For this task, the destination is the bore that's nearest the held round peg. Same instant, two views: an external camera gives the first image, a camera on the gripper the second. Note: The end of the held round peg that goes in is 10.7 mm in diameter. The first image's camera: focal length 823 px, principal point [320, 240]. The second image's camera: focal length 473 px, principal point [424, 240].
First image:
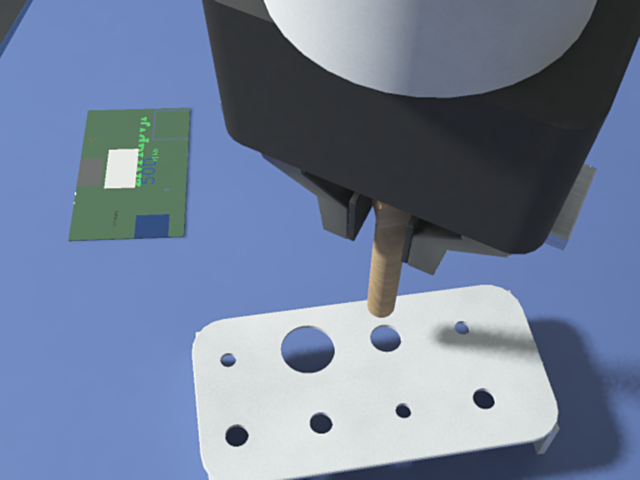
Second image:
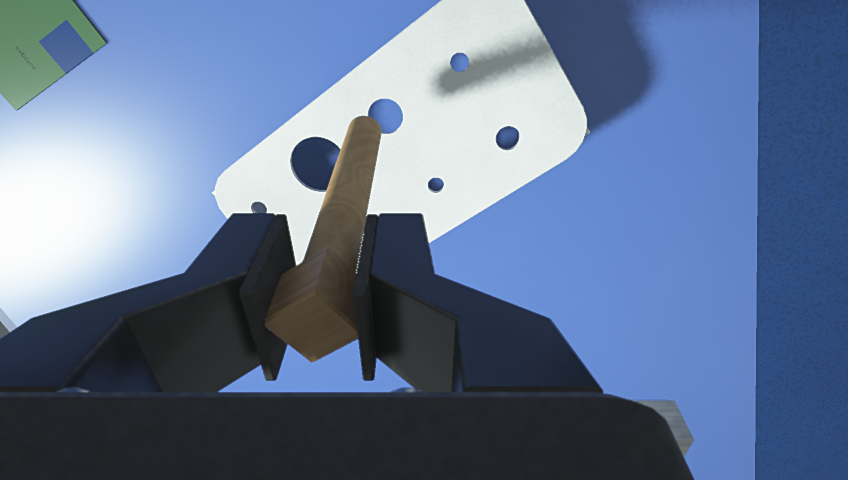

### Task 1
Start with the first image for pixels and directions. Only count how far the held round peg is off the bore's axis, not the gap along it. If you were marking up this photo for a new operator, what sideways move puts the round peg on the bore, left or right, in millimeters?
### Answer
Right, 3.9 mm
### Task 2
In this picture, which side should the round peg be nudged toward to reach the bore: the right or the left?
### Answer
It should be nudged toward the right.
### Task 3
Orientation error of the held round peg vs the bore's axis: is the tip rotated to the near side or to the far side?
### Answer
Far side
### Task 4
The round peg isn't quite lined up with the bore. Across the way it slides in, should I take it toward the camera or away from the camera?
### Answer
toward
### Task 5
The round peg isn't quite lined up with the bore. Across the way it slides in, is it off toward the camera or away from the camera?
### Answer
away
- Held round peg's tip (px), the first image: [381, 305]
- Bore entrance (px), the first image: [385, 338]
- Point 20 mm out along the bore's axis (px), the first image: [390, 312]
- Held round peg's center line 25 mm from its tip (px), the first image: [384, 276]
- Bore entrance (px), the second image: [385, 116]
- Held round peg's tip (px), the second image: [364, 131]
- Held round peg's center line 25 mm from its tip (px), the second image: [355, 167]
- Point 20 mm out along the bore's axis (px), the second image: [378, 130]
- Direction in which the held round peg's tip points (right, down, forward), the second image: [0.00, -0.58, 0.82]
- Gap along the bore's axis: 22.0 mm
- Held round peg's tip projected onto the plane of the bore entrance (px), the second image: [373, 115]
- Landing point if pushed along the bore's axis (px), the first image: [376, 333]
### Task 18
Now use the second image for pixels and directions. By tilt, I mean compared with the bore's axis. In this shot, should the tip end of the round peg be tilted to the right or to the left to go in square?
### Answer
It should be tilted to the right.
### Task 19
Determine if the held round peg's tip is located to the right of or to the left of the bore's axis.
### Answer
Left
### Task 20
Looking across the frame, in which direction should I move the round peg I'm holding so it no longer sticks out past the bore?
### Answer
To the right.
